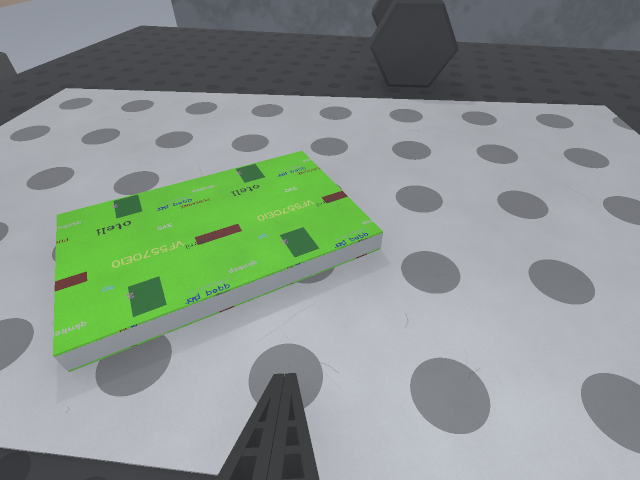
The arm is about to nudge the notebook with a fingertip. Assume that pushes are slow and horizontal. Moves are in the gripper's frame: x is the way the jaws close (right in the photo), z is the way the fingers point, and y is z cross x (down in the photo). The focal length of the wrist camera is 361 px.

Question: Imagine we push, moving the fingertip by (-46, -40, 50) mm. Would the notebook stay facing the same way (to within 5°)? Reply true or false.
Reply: false

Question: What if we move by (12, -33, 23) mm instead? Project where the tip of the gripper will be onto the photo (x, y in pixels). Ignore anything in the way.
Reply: (317, 276)
